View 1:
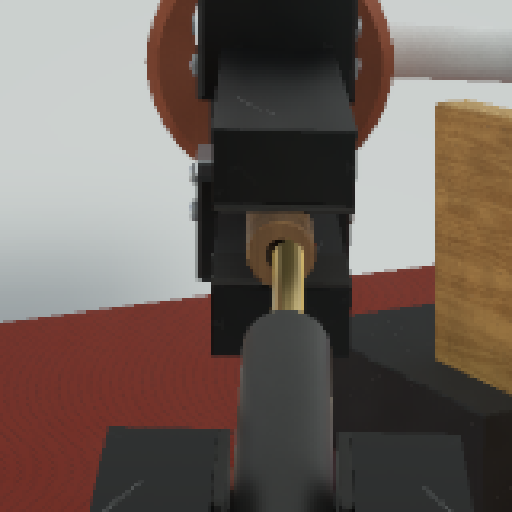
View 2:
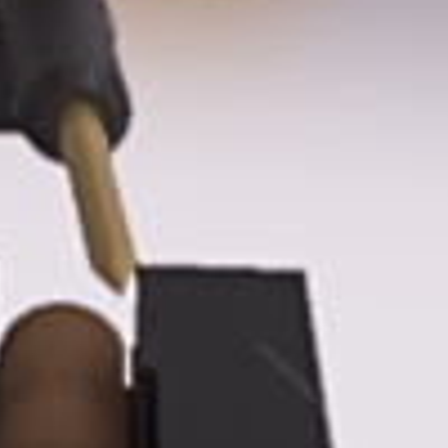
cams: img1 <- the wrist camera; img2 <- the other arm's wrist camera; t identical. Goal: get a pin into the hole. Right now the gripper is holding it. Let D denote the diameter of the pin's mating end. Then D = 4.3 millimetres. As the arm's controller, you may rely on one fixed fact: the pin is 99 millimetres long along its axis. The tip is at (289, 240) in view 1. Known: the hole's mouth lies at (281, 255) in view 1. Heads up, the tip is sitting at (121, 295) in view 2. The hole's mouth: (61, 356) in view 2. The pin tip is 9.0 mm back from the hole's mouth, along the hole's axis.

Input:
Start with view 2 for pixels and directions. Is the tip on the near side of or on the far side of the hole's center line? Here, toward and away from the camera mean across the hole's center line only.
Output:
Near side
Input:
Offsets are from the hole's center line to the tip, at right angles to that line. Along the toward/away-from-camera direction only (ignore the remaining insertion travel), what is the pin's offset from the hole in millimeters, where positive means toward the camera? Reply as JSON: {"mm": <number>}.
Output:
{"mm": 1}
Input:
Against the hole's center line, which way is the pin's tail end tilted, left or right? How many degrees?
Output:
6.1° left
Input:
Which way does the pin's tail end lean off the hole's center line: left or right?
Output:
Left
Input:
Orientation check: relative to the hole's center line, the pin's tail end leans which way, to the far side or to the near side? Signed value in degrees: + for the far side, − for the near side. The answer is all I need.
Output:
1.4
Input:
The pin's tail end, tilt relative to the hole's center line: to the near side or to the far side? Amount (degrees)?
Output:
1.4° to the far side
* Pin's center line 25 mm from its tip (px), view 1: (287, 307)
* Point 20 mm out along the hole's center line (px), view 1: (283, 292)
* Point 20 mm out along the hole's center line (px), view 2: (66, 242)
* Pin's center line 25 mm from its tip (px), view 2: (90, 172)
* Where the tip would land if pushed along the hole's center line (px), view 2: (121, 348)
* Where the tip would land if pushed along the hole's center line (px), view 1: (287, 225)
